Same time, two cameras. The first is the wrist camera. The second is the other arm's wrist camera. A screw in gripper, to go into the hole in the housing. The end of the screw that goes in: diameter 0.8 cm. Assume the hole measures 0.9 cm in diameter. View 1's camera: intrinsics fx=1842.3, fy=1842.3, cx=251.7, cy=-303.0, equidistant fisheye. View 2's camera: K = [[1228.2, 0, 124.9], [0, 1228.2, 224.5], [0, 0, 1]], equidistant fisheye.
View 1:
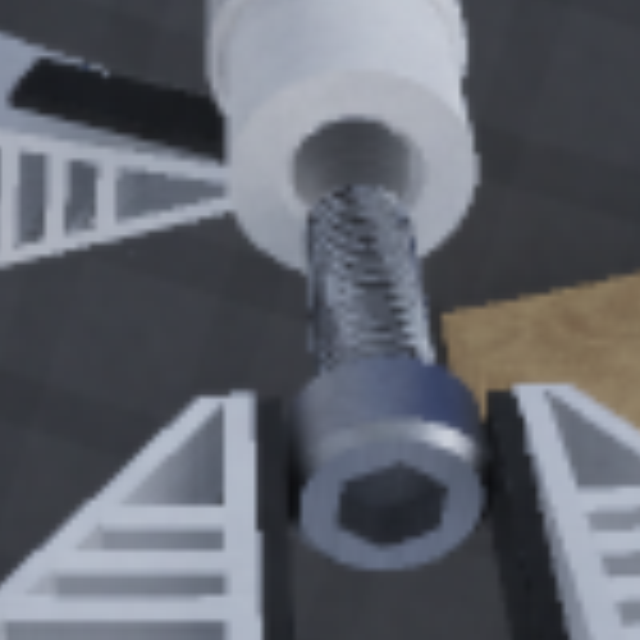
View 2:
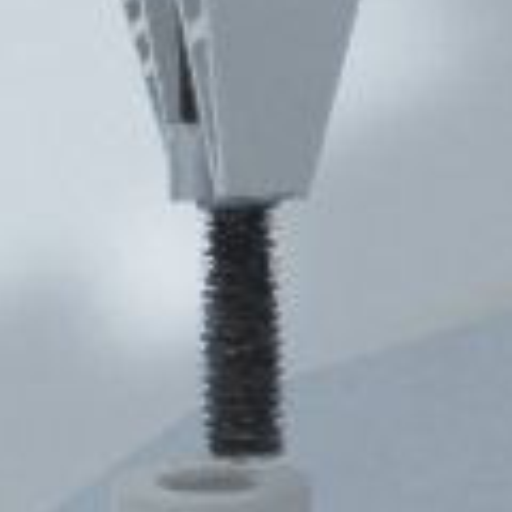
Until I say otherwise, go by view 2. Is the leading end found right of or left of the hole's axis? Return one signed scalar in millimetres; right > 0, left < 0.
+3

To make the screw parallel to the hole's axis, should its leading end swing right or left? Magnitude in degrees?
0 degrees

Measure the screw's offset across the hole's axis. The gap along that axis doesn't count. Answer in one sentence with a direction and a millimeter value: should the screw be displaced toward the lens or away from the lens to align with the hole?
It should be displaced 1 mm toward the lens.

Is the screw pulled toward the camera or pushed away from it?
pushed
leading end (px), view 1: [357, 227]
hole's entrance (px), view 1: [352, 177]
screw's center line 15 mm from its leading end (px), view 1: [372, 354]
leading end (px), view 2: [243, 453]
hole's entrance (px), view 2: [212, 480]
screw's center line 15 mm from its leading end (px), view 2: [240, 290]
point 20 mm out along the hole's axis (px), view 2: [208, 260]
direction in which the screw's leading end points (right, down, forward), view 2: [0.03, 1.00, 0.01]
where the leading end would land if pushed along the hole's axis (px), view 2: [243, 477]
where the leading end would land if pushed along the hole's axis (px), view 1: [355, 210]
